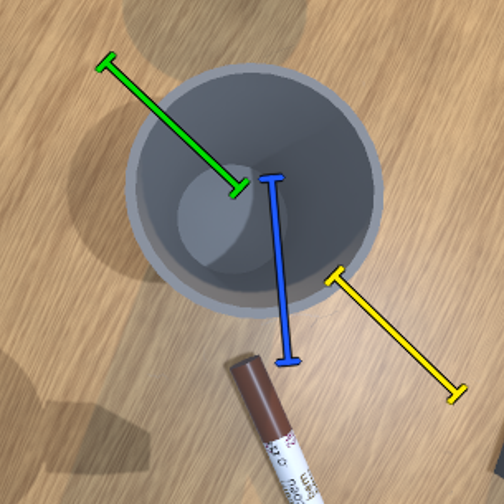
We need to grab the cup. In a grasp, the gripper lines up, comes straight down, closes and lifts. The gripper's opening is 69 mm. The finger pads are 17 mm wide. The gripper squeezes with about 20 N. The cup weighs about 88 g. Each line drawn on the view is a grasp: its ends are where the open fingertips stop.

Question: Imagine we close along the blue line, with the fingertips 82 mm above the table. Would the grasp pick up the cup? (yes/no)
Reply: yes
